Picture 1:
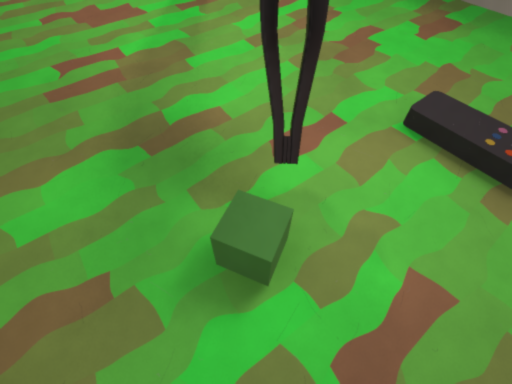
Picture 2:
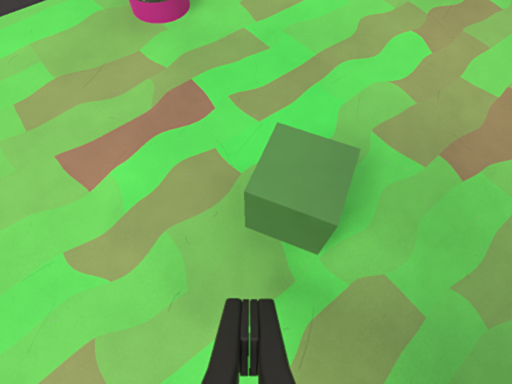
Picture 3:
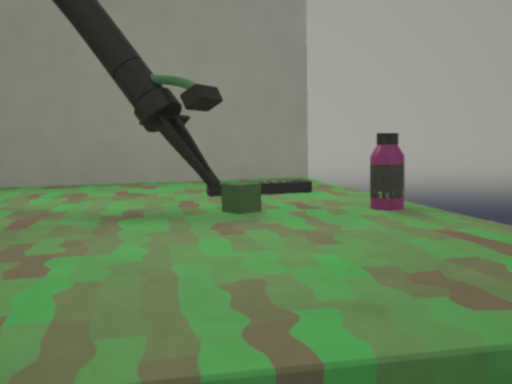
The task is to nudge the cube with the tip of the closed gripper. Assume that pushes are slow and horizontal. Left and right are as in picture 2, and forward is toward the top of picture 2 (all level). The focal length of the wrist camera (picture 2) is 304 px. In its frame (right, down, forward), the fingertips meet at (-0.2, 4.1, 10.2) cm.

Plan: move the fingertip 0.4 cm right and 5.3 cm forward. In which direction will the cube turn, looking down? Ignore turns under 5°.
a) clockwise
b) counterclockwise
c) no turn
a

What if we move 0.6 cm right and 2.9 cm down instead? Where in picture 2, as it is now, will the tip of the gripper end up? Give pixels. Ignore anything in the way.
(264, 322)
